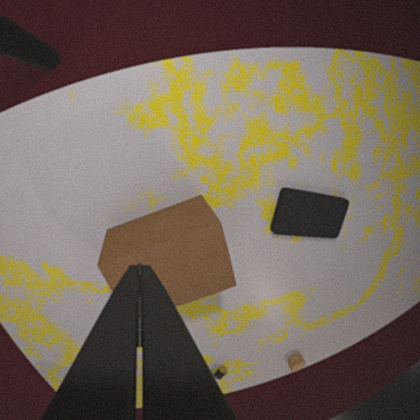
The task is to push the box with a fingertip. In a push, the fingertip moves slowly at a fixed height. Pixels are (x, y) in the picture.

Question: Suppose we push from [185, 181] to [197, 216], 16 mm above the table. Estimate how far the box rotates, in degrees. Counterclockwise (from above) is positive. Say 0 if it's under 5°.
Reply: -21

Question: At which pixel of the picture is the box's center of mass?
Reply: [167, 256]

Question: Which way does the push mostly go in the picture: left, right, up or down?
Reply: down
